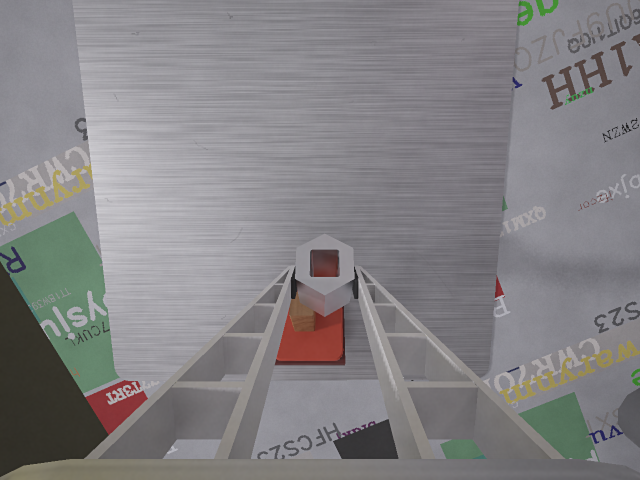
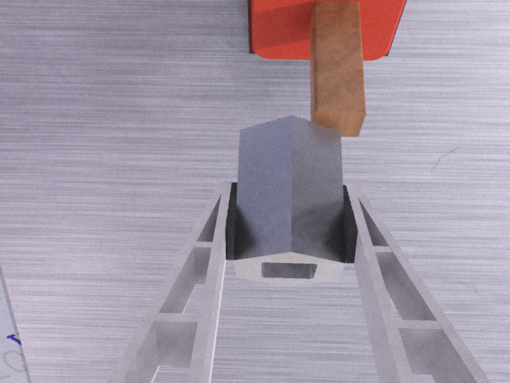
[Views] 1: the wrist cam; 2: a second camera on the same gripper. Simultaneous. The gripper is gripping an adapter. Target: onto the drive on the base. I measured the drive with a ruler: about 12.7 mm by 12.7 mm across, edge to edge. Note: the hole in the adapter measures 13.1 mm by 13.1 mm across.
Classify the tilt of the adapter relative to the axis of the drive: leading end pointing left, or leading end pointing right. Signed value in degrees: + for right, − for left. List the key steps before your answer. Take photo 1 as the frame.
Leading end at [324, 289]
30 mm back along its center line: [324, 267]
If it were straight, that would be at [324, 266]
The difference has a component of 0.0 px left
At about 2.2 px/mm, that's 0.0 / 2.2 = 0.0 mm
Its back end leans asin(0.0 / 30) = 0° that way
Final answer: 0

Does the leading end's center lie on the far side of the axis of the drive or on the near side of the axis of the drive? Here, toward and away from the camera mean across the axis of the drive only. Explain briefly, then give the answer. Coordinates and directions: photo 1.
Photo 1: leading end at [324, 289], drive at [301, 303]
Photo 2: leading end at [288, 143], drive at [337, 124]
Let g be the gap along the axis, d the offset away from photo 1's camera, and s the offset to the right in photo 1
s ≈ 12.7 mm
In photo 1 it looks 4.8 mm out along the axis: 0.31 g + 0.94 d - 0.11 s = 4.8
In photo 2 it looks 4.5 mm out along the axis: 0.86 g + 0.5 d - 0.02 s = 4.5
Solving: g = 2.1 mm, d = 5.9 mm
Final answer: far side

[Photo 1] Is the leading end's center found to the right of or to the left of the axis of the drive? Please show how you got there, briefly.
Leading end at [324, 289], drive at [301, 303]
Gap along the axis ≈ 2.1 mm
Pushed straight on, it lands at [324, 290]
Its miss has a component of 24.0 px right
Scale that way ≈ 1.89 px/mm
Offset = 24.0 / 1.89 = 12.7 mm
Final answer: right
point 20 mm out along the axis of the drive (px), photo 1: [299, 290]
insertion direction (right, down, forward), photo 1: [0.00, 0.48, 0.88]
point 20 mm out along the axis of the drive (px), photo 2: [340, 196]
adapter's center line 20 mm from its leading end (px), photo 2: [288, 213]
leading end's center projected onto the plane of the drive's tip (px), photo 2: [288, 137]

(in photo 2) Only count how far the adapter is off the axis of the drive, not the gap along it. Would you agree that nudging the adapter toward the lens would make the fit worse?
No

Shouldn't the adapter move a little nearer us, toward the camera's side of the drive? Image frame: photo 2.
Yes
